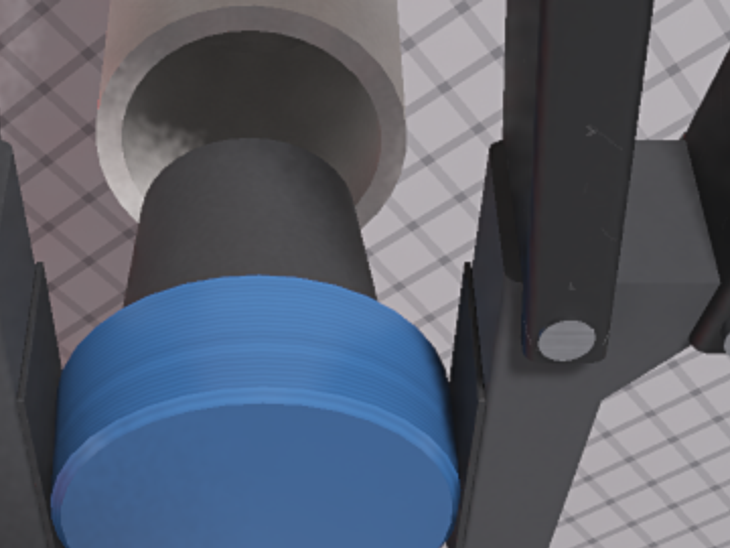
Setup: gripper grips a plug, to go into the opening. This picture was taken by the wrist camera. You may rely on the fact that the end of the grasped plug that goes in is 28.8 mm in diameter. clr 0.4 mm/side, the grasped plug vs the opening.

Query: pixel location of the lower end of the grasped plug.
(248, 221)
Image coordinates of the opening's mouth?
(251, 146)
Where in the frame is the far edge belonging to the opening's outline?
(249, 247)
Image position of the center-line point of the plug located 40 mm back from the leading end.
(257, 520)
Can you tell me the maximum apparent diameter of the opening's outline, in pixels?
259 px
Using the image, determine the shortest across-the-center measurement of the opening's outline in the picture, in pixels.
215 px
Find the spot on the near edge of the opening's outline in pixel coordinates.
(254, 30)
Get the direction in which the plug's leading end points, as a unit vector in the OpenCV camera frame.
[-0.03, -0.87, 0.50]
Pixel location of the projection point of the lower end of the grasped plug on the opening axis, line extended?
(250, 201)
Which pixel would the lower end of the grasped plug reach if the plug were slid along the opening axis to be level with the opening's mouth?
(249, 166)
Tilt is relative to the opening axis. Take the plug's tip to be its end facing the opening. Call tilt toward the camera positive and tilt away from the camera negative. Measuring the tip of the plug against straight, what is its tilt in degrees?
+5°
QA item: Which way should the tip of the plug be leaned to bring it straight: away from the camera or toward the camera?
The tip should be leaned 5° away from the camera.
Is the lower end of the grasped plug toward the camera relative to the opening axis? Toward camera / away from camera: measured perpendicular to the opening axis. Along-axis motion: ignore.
no
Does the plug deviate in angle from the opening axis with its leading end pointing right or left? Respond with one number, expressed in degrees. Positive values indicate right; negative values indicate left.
-2
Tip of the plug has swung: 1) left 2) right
1
